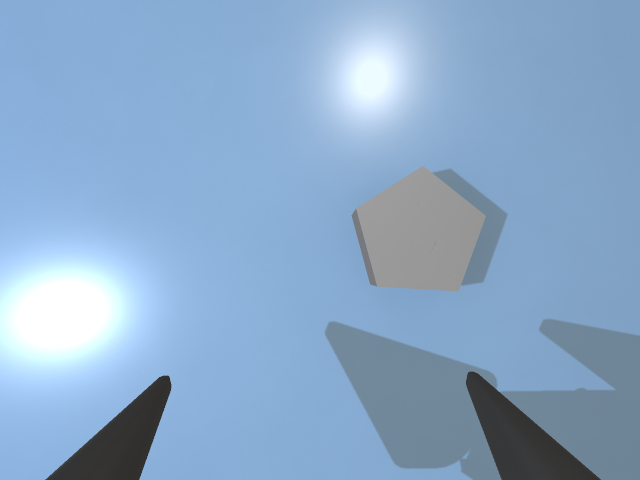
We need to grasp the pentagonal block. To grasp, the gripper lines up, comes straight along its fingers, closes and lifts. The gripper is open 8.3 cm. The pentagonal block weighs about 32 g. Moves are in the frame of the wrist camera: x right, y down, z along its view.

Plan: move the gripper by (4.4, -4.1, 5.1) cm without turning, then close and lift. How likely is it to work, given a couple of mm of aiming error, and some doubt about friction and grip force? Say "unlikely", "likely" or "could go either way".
likely

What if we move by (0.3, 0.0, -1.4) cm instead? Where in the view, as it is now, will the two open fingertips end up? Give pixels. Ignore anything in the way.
(163, 401) and (501, 397)
